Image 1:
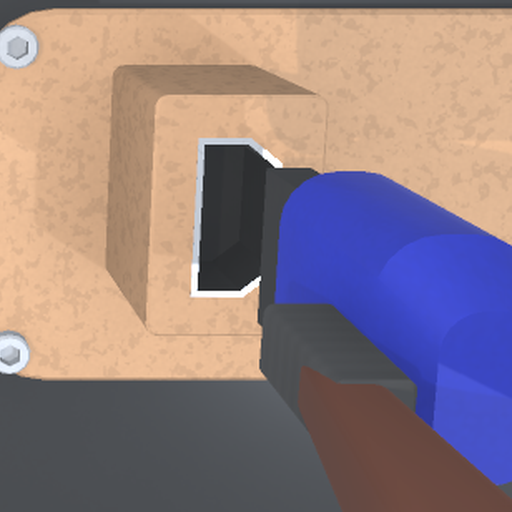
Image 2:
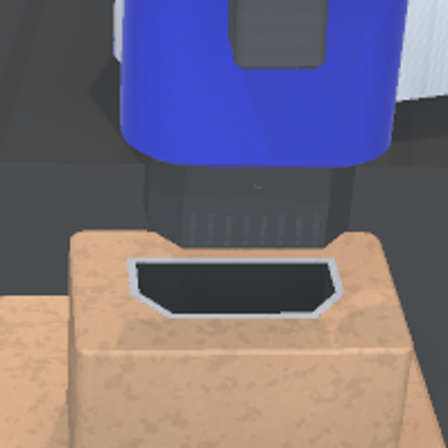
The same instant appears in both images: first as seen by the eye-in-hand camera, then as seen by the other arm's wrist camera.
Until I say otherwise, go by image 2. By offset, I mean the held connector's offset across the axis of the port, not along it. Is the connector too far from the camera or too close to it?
Too close to the camera, by 4 mm.
